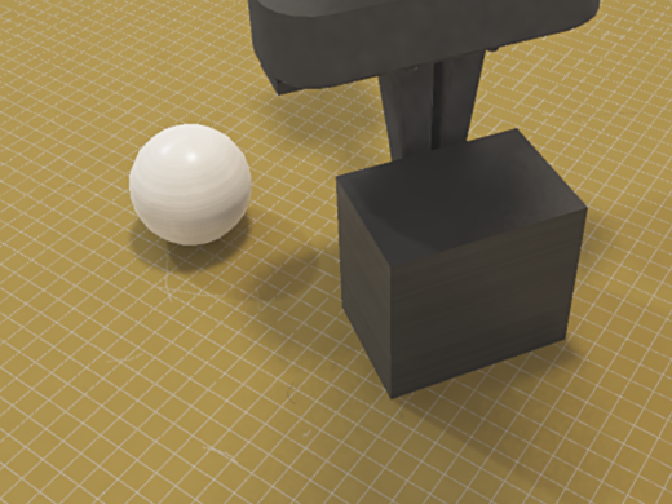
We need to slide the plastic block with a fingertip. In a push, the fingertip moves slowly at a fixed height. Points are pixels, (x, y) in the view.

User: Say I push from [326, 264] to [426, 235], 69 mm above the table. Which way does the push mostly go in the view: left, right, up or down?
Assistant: right

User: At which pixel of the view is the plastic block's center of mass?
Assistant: [455, 261]

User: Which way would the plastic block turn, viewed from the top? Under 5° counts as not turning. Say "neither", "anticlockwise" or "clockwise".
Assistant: anticlockwise
